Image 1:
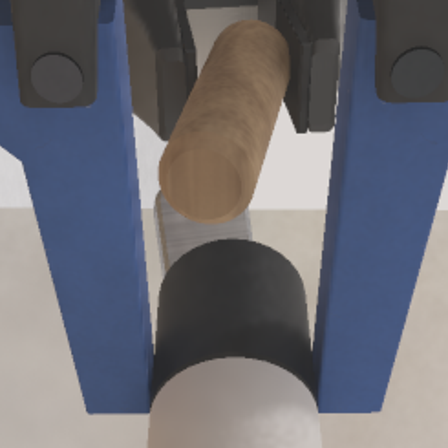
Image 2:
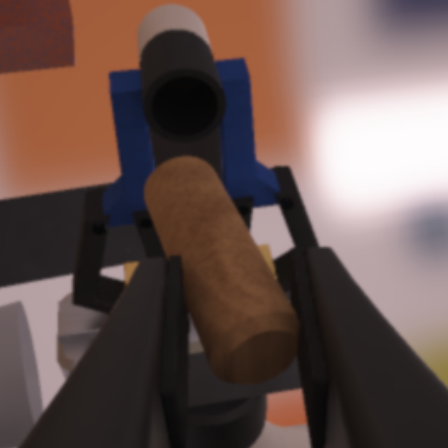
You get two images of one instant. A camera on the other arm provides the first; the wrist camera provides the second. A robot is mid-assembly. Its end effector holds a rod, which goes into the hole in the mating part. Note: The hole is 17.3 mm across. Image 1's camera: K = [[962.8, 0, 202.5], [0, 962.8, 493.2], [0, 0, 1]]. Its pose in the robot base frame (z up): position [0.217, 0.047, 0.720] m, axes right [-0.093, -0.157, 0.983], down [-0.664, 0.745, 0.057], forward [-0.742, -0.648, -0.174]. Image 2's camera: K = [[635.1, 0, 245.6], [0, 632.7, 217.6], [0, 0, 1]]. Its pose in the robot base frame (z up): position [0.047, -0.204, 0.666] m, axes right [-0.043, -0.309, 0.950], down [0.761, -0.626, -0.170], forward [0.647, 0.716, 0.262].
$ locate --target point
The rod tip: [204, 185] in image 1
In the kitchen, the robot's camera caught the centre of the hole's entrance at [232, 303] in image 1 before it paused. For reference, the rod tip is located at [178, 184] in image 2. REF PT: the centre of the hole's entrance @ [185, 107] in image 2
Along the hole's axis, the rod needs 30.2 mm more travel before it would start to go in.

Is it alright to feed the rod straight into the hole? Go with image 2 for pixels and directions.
Not yet. Tilt the rod's back end 10° to the left, pivoting on its tip. Shift the rod 4.4 mm to the right and 2.1 mm nearer to the camera. Then guide it straight in.
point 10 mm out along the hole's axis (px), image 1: [231, 265]
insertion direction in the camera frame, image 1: [-0.01, 0.72, -0.69]
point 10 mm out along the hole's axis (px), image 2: [188, 126]
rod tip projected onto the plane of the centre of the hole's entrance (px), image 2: [169, 116]
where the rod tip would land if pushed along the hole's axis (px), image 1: [201, 290]
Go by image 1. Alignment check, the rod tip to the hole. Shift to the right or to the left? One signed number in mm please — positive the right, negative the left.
4.4
